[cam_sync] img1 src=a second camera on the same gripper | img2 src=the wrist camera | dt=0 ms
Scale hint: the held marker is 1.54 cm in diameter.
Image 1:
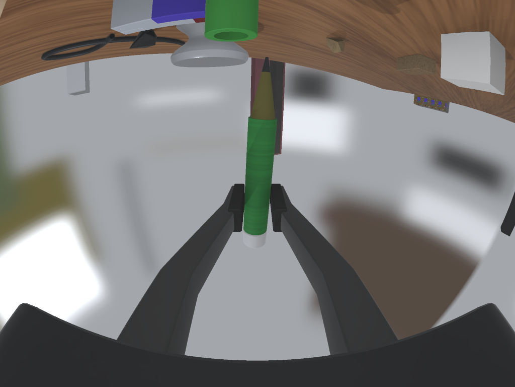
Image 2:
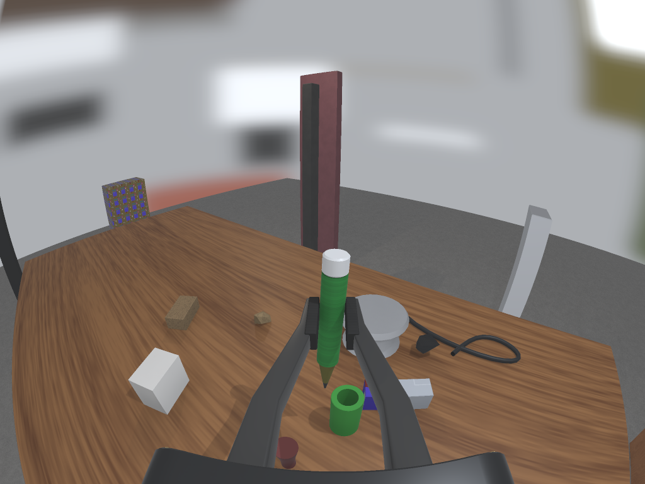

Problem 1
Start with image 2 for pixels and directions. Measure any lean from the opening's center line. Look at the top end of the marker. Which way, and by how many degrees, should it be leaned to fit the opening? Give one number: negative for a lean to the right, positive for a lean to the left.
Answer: +2°
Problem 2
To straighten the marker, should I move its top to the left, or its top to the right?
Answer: Top to the left
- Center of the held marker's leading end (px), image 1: (266, 57)
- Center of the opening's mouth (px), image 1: (231, 36)
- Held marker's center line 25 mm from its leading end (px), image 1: (263, 103)
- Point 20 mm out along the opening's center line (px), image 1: (230, 72)
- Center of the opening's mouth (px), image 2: (347, 397)
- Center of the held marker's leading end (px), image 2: (324, 387)
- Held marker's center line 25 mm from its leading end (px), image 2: (326, 366)
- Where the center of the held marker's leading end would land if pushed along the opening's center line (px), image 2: (324, 395)
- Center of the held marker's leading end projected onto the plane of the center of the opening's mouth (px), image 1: (267, 36)
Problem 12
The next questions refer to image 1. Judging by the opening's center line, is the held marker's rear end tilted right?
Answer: No
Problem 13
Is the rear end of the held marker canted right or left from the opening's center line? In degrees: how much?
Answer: 2° left
